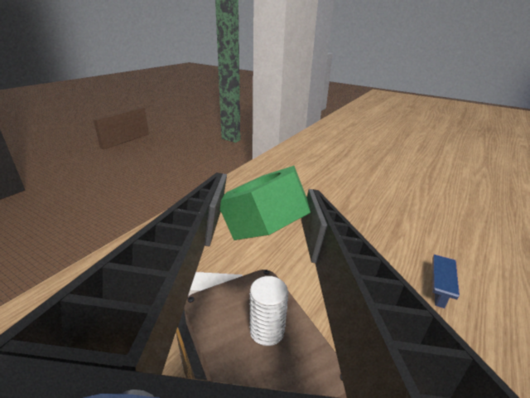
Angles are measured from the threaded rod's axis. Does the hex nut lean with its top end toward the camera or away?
away
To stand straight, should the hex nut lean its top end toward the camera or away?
toward
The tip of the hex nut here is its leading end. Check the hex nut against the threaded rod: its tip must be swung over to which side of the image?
Left
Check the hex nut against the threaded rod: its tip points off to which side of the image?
Right
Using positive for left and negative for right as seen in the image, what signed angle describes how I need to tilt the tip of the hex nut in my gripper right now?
25°
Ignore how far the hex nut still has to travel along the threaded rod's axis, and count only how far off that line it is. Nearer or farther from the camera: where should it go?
farther
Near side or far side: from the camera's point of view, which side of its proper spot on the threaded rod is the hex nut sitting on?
Near side
